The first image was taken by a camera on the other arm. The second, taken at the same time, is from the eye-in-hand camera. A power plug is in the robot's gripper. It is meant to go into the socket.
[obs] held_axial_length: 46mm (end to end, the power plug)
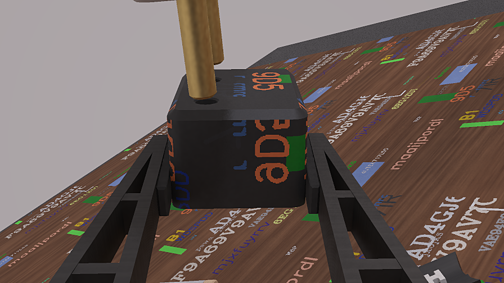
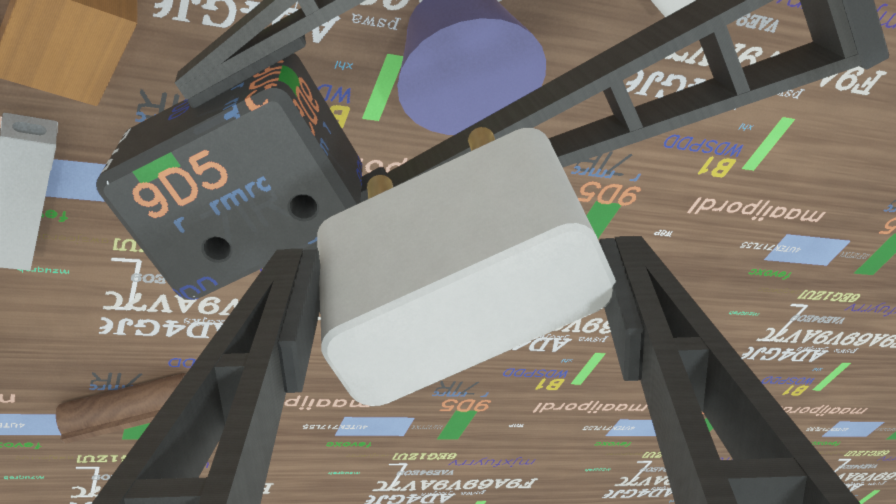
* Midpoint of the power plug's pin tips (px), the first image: (208, 77)
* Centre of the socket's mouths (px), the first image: (208, 89)
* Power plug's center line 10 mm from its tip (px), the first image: (201, 20)
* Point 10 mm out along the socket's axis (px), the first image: (207, 48)
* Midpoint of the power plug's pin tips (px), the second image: (429, 161)
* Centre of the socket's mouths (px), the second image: (259, 228)
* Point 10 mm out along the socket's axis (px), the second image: (253, 254)
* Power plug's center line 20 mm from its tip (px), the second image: (444, 221)
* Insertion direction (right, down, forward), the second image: [-0.05, -0.49, 0.87]
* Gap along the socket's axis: 12.3 mm
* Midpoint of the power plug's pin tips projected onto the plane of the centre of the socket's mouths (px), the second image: (427, 133)
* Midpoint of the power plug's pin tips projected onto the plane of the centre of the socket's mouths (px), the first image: (210, 143)

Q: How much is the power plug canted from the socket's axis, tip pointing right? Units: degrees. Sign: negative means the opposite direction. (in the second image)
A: -5

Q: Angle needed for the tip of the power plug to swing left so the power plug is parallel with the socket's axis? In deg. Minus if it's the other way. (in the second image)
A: -5

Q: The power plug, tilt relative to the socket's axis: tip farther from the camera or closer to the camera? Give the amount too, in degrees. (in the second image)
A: 2° closer

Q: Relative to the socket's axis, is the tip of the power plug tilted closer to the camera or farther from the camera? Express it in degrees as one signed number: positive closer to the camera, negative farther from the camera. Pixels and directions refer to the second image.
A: 2

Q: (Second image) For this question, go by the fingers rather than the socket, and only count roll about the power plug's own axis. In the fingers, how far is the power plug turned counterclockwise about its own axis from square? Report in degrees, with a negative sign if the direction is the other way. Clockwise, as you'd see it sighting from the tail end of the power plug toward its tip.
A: 22

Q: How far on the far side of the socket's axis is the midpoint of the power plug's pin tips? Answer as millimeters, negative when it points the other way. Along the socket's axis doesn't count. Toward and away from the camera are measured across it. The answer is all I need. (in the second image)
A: -23.0

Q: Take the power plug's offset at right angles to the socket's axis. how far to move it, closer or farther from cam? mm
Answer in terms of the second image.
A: farther, 23.0 mm

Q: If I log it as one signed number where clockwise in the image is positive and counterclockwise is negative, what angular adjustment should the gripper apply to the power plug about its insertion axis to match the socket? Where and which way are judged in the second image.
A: -2°
